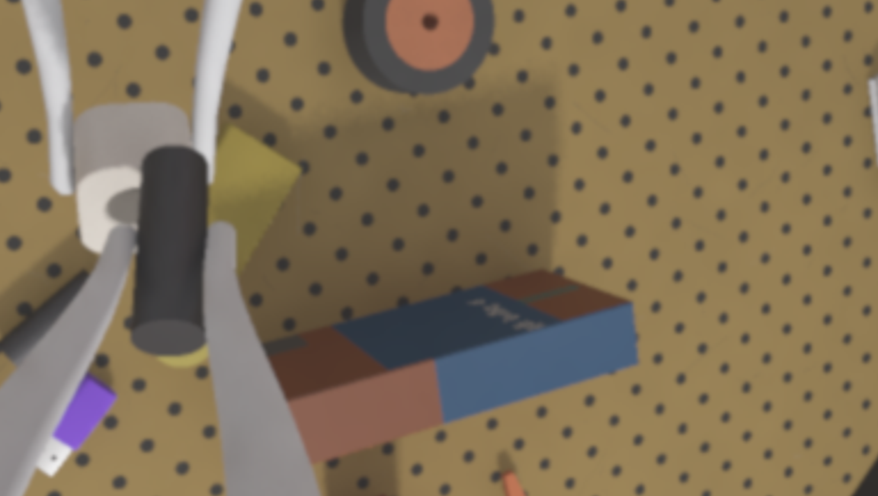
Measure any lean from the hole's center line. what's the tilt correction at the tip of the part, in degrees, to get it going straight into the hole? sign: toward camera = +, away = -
+1.9°
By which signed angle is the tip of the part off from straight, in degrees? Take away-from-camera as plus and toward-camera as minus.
+1.9°
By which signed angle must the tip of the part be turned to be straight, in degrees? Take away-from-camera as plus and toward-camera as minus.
-1.9°
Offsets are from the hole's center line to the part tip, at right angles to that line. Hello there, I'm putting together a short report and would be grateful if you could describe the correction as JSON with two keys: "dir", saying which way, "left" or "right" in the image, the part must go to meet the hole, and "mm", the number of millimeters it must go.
{"dir": "left", "mm": 7.6}
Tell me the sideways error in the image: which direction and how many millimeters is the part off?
Right, 7.6 mm
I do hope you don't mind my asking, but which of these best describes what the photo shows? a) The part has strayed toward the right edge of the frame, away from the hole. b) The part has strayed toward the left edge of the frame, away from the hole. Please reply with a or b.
a
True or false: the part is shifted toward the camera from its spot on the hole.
True
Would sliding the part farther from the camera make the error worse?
No
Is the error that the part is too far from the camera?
No
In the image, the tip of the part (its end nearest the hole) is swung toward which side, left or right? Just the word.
right
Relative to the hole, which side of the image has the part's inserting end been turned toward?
Right
